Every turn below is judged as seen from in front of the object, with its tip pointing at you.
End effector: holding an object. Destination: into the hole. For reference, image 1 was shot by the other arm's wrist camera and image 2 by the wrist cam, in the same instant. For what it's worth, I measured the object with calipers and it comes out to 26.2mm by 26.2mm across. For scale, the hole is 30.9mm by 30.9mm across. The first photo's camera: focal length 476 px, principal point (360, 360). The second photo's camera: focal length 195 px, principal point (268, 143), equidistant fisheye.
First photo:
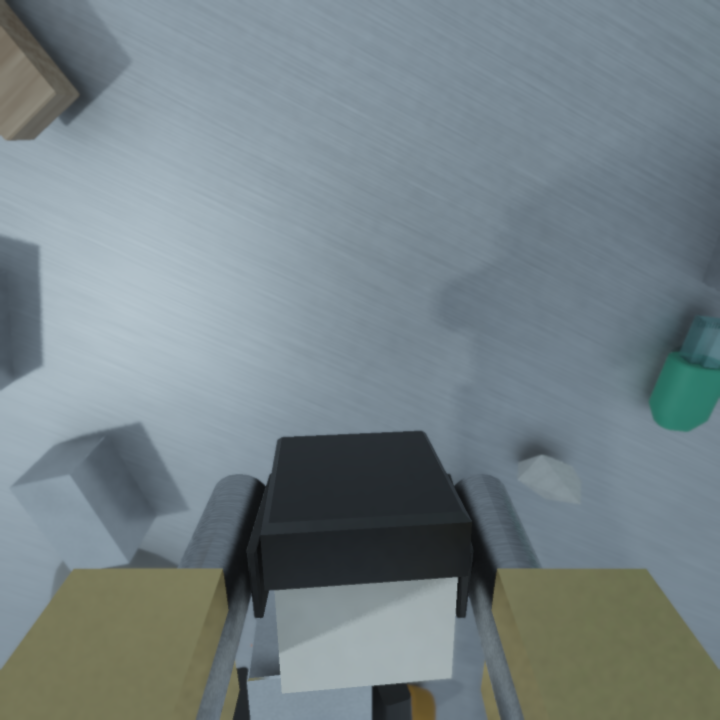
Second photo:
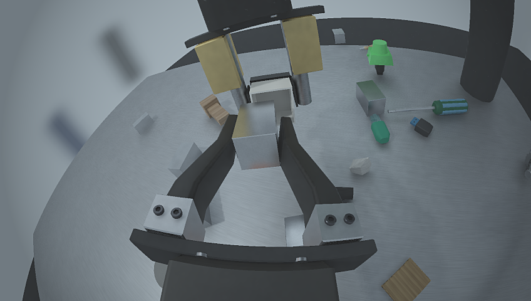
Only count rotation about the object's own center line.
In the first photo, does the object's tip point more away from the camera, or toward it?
Toward
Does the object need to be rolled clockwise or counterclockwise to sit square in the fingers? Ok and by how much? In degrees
Counterclockwise, 11.3°
